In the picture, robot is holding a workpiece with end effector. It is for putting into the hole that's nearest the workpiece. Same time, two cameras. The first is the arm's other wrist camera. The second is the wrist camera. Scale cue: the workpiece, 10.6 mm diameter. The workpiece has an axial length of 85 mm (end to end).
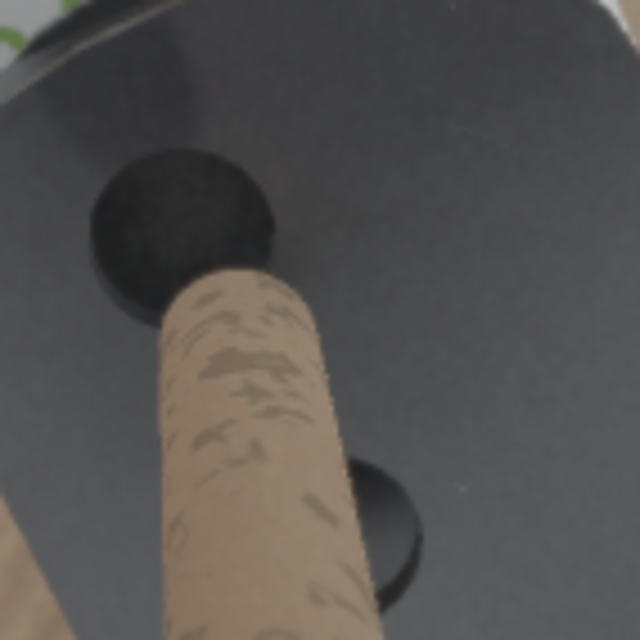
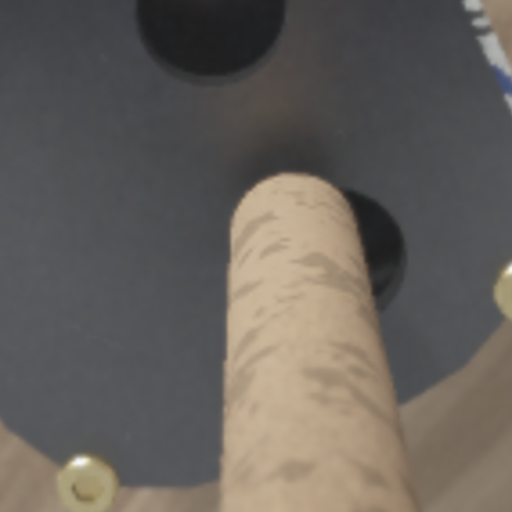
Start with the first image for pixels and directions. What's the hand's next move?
Tilt the workpiece's rear end 3° toward the top of the picture, pivoting on its tip. Shift the workpiece 3.8 mm to the left and 4.9 mm toward the top of the picture. Then slide it straight in.
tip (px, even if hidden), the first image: [237, 339]
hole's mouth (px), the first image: [181, 240]
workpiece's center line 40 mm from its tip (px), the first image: [266, 590]
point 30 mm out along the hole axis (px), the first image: [182, 363]
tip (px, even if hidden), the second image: [293, 231]
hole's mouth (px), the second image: [332, 259]
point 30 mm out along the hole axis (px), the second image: [355, 384]
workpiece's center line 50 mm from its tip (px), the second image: [313, 443]
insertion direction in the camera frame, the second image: [0.02, -0.21, 0.98]
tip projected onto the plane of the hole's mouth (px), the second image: [290, 206]
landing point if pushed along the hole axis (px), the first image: [234, 308]
